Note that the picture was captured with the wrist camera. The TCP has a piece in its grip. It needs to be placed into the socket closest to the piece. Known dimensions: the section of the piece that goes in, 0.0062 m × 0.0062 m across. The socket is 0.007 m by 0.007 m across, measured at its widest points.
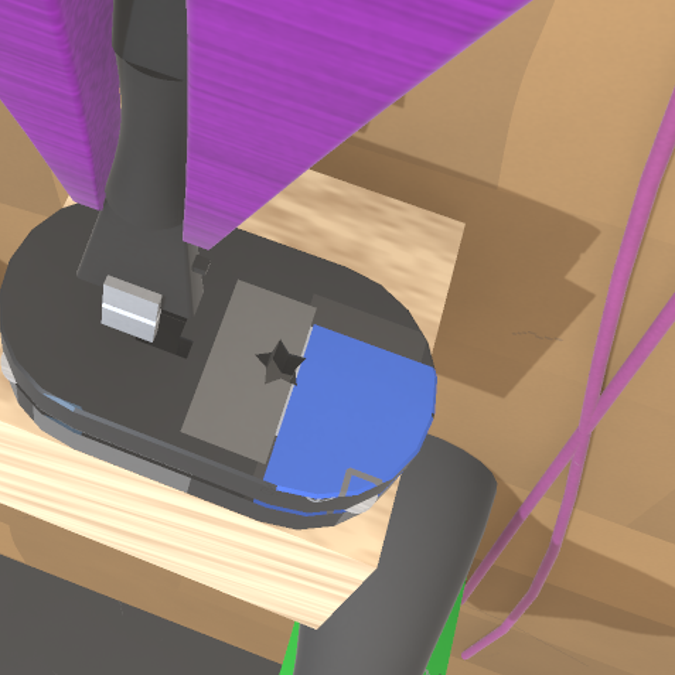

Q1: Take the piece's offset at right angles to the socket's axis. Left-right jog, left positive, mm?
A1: -3.9 mm

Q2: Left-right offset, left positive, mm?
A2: 3.9 mm

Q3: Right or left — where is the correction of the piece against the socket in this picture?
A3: Right

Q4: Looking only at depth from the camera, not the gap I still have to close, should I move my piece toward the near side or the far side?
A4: Toward the far side.

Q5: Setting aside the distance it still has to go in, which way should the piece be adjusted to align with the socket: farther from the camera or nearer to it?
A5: Farther

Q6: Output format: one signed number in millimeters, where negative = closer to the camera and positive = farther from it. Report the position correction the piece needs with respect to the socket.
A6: 0.6
